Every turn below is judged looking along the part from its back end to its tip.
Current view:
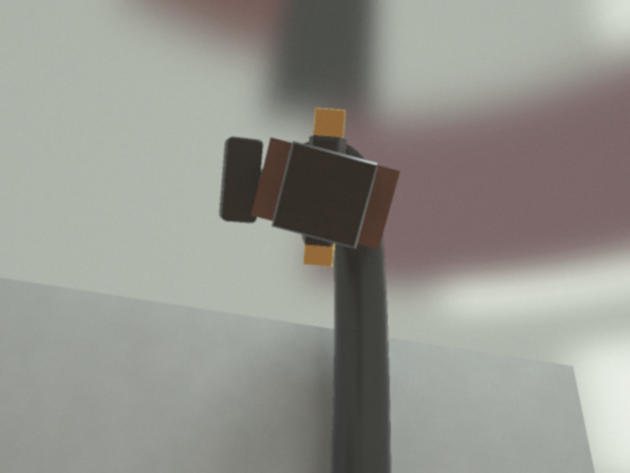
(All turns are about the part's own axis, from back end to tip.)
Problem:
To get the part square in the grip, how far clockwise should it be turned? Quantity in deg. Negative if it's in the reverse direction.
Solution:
+10
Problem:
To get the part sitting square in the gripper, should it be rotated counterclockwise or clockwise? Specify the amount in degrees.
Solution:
clockwise, 10 degrees
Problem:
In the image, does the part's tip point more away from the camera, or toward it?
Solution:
toward
